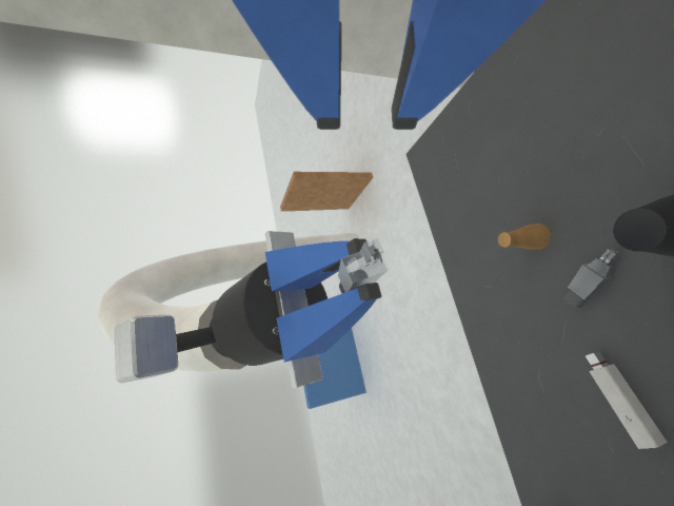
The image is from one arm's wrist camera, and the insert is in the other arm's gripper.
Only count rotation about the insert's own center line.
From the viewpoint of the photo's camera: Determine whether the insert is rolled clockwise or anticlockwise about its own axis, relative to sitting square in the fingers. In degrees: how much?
anticlockwise, 10 degrees
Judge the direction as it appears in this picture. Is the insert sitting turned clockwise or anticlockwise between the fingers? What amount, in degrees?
anticlockwise, 10 degrees
